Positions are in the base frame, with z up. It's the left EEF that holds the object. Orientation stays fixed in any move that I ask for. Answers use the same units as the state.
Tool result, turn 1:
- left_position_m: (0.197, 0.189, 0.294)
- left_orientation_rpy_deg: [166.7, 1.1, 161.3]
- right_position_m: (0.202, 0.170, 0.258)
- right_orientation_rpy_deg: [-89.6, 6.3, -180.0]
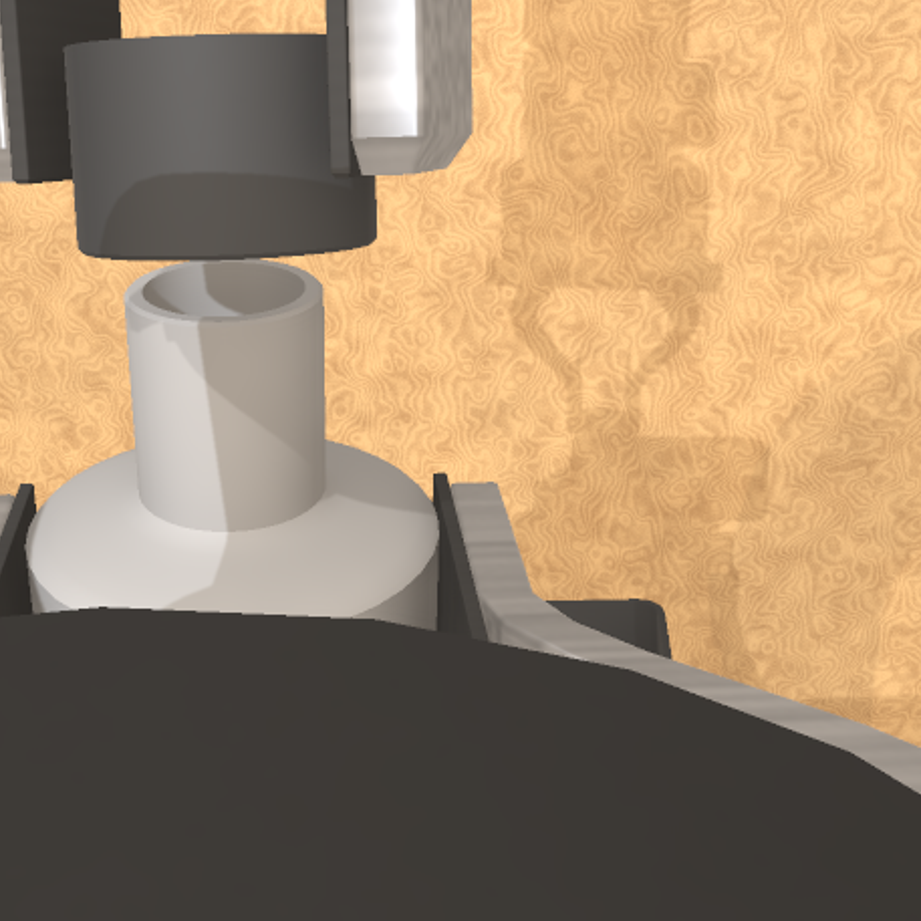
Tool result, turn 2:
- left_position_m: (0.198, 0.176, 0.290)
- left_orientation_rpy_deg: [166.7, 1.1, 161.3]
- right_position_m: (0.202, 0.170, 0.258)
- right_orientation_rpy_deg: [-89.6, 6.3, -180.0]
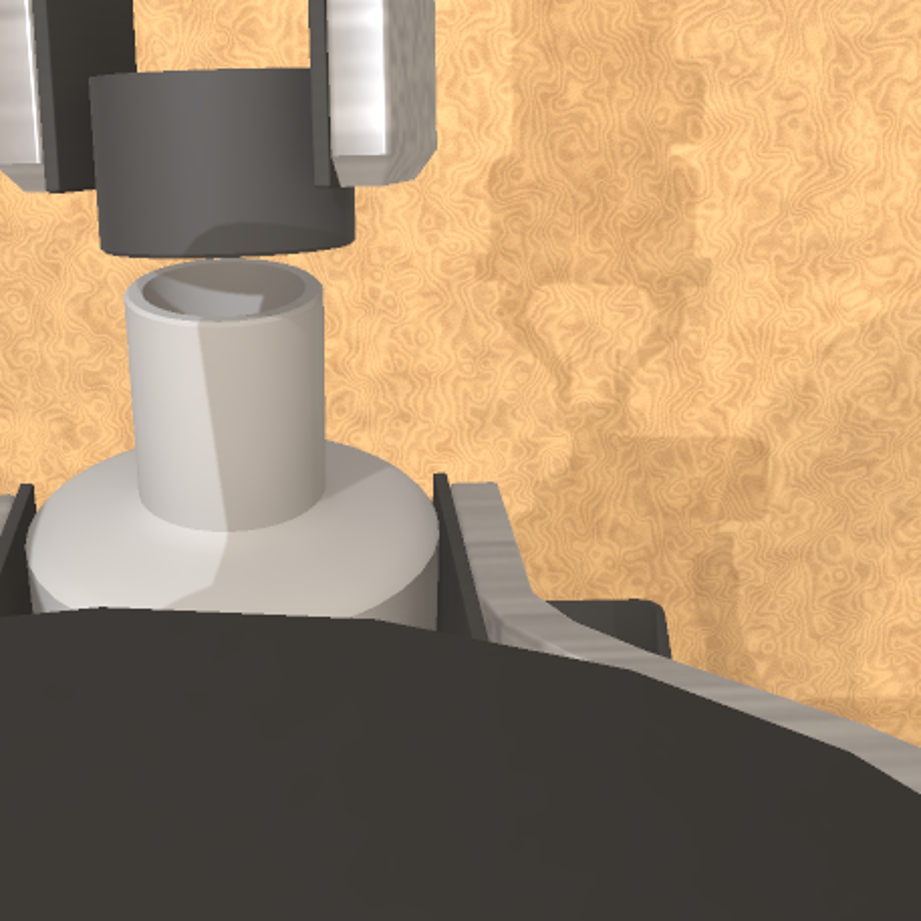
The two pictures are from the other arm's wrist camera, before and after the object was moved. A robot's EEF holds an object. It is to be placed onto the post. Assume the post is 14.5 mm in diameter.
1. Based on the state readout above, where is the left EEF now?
(0.198, 0.176, 0.290)

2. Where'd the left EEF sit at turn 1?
(0.197, 0.189, 0.294)

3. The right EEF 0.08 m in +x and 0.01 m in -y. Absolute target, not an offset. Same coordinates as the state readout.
(0.282, 0.160, 0.258)
